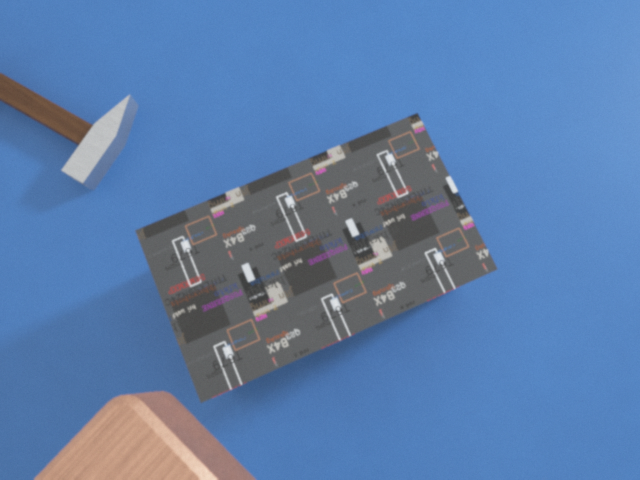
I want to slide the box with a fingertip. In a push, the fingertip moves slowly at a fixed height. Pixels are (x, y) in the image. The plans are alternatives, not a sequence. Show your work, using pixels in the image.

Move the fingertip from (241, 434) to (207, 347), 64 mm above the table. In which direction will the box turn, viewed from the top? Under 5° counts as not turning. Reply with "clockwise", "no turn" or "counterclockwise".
Center of mass: (315, 262)
Looking along the push, its line passes 91 mm left of the center of mass.
Pushing on the left turns it clockwise.
Answer: clockwise

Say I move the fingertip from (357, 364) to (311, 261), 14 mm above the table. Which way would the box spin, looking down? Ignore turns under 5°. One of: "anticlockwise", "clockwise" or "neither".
Center of mass: (315, 262)
The line of the push goes through the center of mass.
That leaves almost no lever to turn it.
Answer: neither
